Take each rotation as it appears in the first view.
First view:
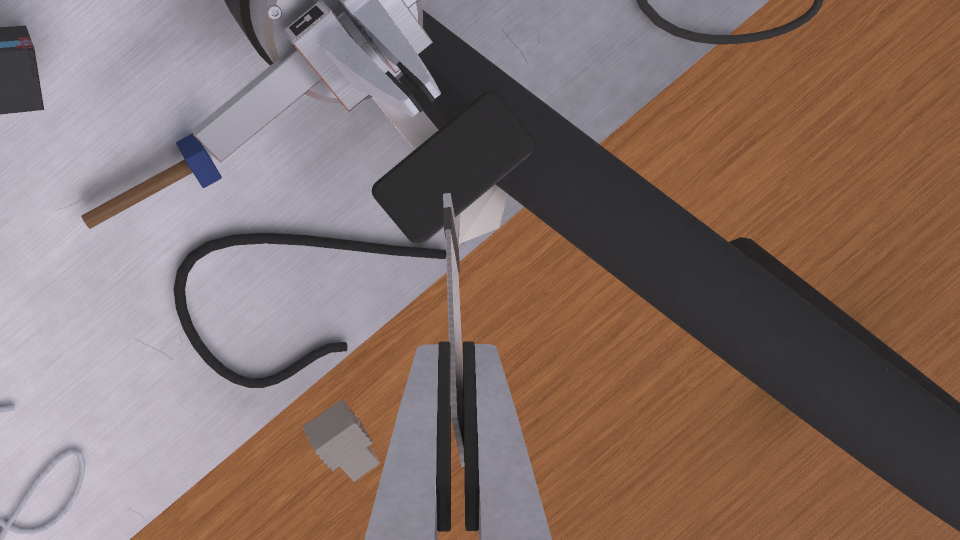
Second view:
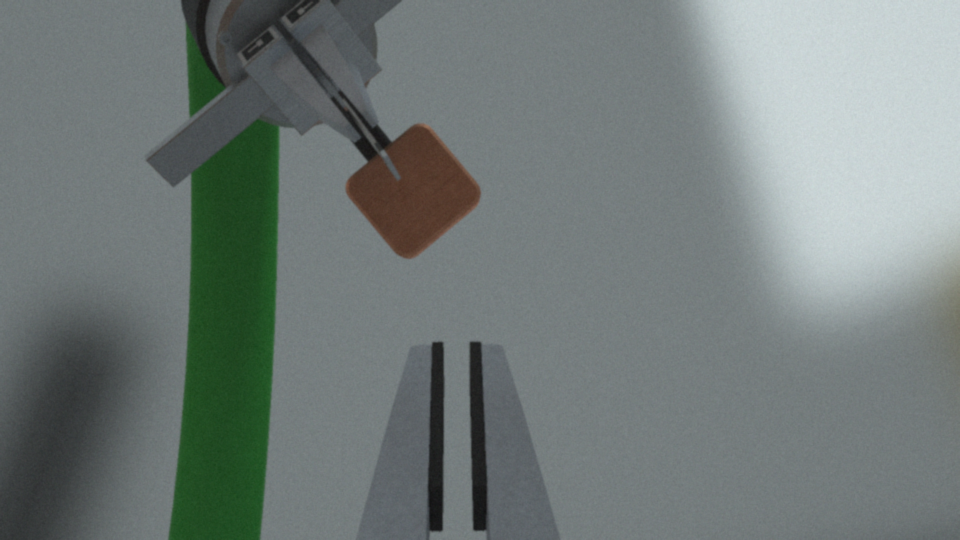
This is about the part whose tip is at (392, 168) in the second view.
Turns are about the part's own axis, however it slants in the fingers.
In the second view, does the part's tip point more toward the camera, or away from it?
toward
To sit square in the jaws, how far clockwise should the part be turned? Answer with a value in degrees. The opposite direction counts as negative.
8
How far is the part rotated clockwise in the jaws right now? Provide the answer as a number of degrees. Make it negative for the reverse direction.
-8
